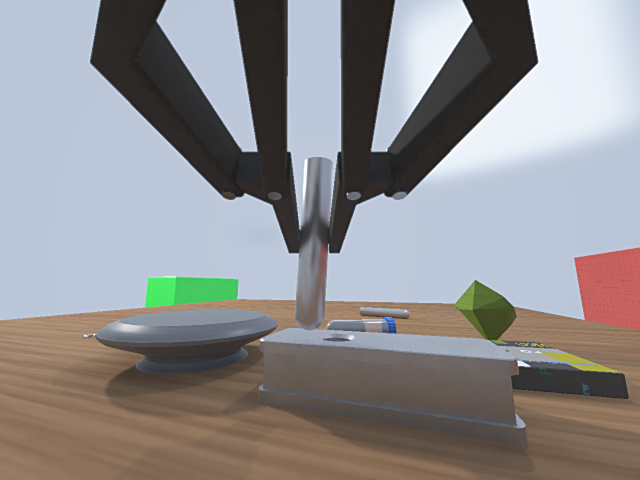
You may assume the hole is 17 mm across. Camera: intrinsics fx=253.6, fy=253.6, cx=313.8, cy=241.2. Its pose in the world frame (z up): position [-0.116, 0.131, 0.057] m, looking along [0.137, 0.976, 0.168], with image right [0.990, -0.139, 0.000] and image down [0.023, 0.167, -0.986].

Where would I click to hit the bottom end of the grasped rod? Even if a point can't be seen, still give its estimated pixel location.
[308, 329]
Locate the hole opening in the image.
[336, 337]
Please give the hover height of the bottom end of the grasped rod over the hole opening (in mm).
5.0 mm
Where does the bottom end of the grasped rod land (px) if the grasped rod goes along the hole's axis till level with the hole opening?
[308, 339]
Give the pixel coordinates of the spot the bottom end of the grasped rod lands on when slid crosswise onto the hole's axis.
[336, 327]
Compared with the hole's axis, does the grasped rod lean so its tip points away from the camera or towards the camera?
Away
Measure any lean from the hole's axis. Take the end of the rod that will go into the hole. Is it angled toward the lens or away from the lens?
Away from the lens
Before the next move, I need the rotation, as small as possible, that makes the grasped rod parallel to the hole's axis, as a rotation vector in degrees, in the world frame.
[-5, -3, 0]
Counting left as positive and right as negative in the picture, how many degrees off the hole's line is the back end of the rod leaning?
-4°
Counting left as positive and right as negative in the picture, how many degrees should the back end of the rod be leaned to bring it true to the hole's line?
4°
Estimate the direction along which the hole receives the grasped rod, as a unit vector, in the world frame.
[0.00, 0.00, -1.00]
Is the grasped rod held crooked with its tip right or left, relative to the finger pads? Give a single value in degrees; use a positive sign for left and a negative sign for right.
3
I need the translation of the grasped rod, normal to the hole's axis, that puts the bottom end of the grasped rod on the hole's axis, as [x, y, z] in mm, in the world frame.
[15.7, 4.3, 0.0]
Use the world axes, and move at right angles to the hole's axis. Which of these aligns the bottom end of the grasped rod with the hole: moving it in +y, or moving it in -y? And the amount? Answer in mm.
+y, 4.3 mm
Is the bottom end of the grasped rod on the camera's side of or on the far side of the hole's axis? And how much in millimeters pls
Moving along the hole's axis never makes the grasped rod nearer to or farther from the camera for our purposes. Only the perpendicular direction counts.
Hard to tell from this view: somewhere between 10.0 mm to the camera's side and 1.0 mm to the far side. I'd look again from closer, or from another side.
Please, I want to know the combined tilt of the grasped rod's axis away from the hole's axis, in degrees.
6°
